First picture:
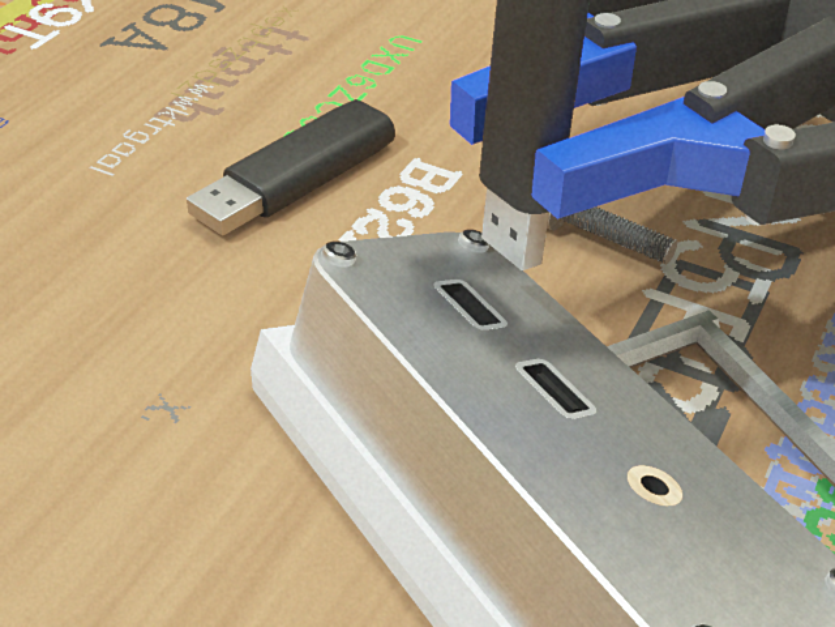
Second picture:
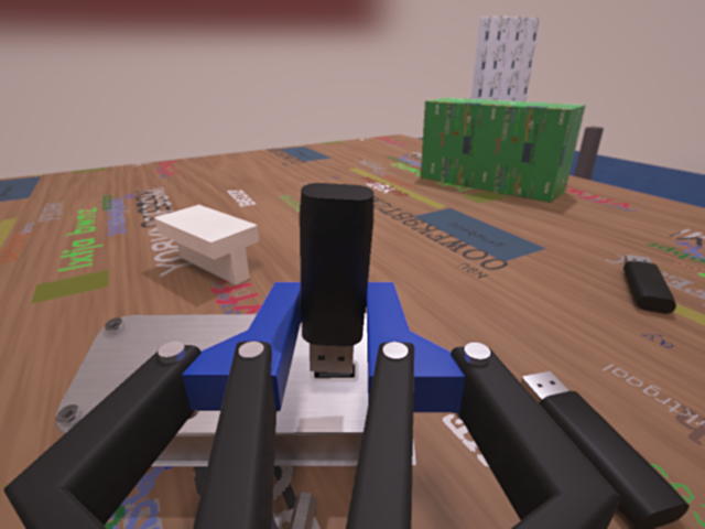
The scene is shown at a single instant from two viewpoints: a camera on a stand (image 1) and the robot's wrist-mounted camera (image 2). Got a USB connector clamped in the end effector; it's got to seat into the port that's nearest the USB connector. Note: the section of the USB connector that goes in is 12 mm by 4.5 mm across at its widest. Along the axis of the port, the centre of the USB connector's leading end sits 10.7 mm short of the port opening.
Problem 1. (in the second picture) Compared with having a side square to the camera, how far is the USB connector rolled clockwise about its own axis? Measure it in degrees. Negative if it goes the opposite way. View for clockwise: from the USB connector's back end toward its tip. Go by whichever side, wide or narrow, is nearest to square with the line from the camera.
2
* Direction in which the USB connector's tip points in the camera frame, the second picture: [-0.05, 0.84, 0.54]
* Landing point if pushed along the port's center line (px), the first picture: (492, 302)
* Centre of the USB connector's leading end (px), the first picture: (511, 251)
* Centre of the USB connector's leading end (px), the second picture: (331, 366)
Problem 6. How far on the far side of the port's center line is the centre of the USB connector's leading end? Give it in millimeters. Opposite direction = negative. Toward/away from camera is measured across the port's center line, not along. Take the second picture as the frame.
-4.9
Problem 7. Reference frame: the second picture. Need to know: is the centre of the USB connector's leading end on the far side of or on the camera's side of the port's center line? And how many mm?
4.9 mm to the camera's side
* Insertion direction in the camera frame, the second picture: [0.02, 0.70, 0.71]
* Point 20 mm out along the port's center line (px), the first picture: (505, 206)
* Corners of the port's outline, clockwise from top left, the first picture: (438, 285), (461, 282), (502, 322), (479, 326)
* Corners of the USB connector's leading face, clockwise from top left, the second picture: (310, 360), (352, 362), (352, 374), (309, 372)
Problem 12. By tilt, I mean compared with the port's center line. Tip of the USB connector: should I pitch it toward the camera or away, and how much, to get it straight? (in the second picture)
Away, 12°
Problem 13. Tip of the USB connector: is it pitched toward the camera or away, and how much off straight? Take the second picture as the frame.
Toward, 12°
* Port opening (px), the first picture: (470, 304)
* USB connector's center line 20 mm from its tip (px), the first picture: (523, 149)
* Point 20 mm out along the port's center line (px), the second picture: (331, 333)
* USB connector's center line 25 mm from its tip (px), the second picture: (333, 296)
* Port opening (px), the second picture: (334, 370)
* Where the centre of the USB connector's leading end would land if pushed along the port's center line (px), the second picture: (333, 385)
